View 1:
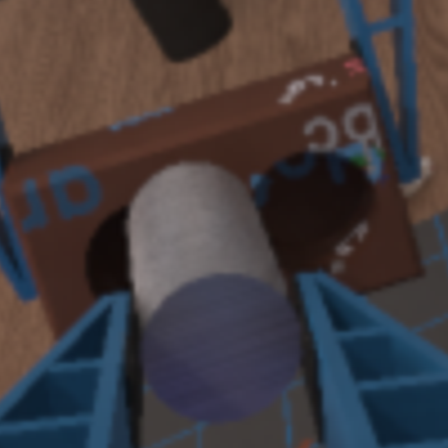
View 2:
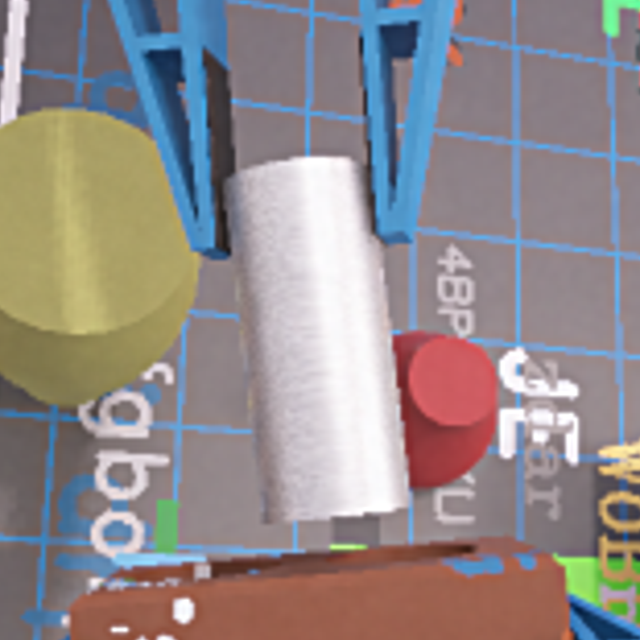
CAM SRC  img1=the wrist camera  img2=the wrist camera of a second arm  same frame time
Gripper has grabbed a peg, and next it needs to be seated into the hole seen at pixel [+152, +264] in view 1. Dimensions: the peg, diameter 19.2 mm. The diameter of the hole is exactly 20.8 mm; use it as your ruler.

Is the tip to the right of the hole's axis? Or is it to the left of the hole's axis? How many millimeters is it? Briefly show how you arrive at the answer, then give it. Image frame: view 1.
Tip at (193,224), hole at (152,264)
Gap along the axis ≈ 6.3 mm
Pushed straight in, it lands at (191,211)
Its miss has a component of 41.5 px to the right
Scale that way ≈ 6.5 px/mm
Offset = 41.5 / 6.5 = 6.4 mm
=> right, 6.4 mm
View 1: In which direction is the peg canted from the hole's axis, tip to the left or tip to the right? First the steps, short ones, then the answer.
Tip at (193,224)
30 mm back along its center line: (211,303)
If it were straight, that would be at (200,298)
The difference has a component of 11.5 px to the right
At about 7.83 px/mm, that's 11.5 / 7.83 = 1.5 mm
Its tail end leans asin(1.5 / 30) = 3° that way, so its tip points to the left
=> left
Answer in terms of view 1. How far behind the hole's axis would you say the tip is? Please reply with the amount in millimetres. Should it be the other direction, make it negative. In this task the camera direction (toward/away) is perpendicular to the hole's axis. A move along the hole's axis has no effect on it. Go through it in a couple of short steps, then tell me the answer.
View 1: tip at (193,224), hole at (152,264)
View 2: tip at (337,514), hole at (401,554)
Let g be the gap along the axis, d the offset away from view 1's camera, and s the offset to the right in view 1
s ≈ 6.4 mm
In view 1 it looks -5.8 mm out along the axis: 0.34 g + 0.94 d - 0.04 s = -5.8
In view 2 it looks 5.6 mm out along the axis: 1.0 g + 0.09 d + 0.02 s = 5.6
Solving: g = 6.2 mm, d = -8.1 mm
=> -8.1
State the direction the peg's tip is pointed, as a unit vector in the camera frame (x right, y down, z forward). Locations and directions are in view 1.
[-0.17, -0.24, 0.96]
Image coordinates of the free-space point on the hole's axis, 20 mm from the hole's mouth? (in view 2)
(389,405)
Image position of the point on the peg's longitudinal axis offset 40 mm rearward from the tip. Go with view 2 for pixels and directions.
(300,206)
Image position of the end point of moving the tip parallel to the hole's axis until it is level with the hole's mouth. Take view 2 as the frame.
(341,563)
